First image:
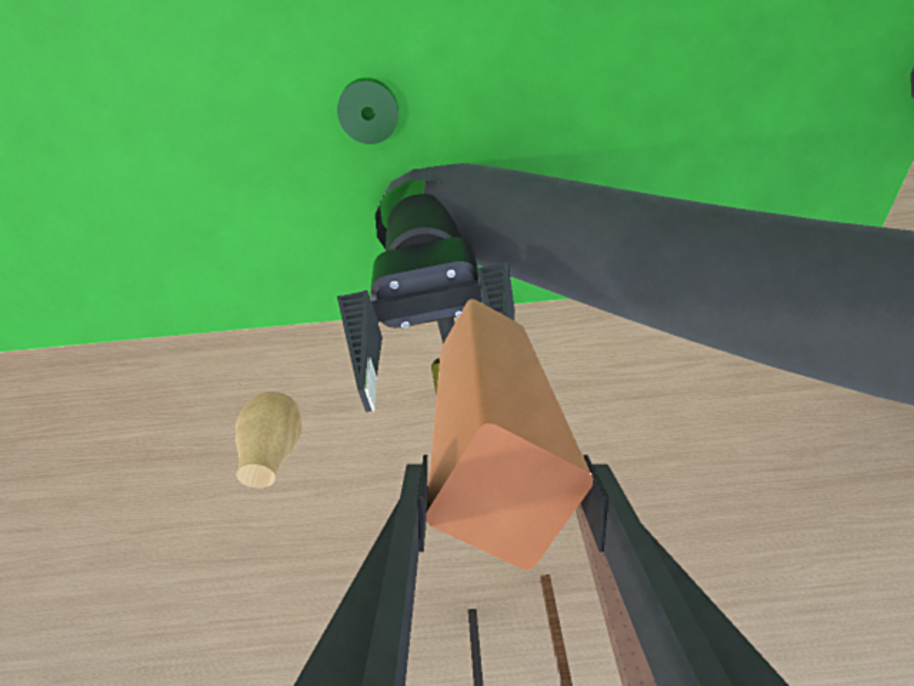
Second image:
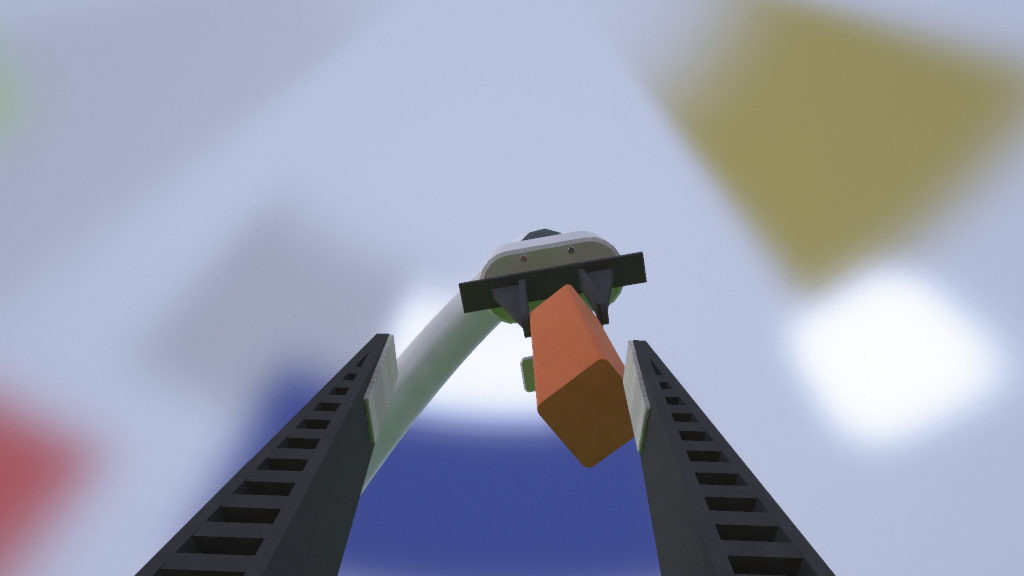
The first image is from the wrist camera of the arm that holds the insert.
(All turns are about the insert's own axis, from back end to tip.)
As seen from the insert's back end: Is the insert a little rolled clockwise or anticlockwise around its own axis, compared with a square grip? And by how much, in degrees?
clockwise, 29°

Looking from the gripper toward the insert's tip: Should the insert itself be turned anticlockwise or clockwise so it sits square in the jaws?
anticlockwise

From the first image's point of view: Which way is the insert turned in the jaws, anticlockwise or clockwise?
clockwise

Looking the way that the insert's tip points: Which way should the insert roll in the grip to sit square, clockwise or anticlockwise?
anticlockwise
